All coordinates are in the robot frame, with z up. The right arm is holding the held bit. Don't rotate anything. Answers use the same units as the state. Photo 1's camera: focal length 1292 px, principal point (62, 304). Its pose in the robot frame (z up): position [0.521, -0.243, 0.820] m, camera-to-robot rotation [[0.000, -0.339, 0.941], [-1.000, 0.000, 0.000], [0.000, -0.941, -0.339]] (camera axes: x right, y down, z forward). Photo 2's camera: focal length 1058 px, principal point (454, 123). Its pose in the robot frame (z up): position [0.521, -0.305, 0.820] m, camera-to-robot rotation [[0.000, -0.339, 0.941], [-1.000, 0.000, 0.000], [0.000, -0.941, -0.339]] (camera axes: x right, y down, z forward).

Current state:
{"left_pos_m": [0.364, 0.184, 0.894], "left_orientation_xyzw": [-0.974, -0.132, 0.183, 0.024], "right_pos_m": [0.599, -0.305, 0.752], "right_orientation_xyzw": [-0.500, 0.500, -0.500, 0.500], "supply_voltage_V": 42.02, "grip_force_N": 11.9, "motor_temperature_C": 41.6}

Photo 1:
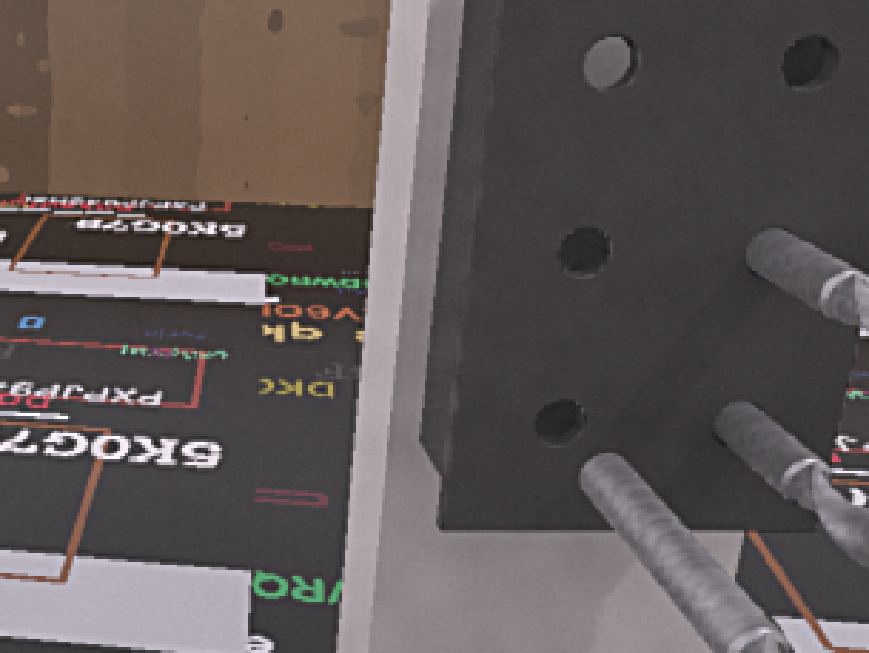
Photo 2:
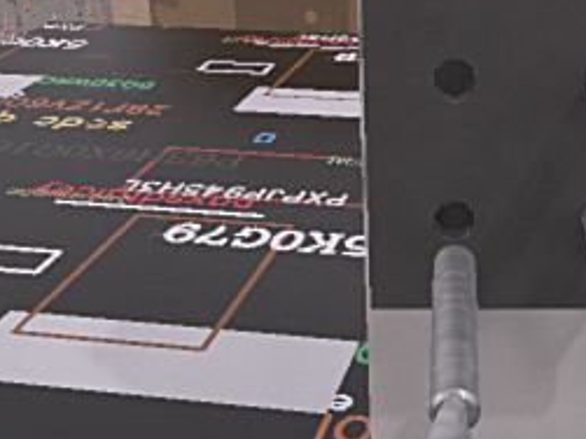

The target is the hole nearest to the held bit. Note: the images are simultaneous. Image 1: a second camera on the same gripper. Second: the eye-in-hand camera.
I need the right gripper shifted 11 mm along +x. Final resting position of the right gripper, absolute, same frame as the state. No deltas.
[0.610, -0.305, 0.752]

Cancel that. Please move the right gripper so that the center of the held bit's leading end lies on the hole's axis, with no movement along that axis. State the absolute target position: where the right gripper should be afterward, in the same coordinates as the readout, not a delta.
[0.599, -0.305, 0.752]
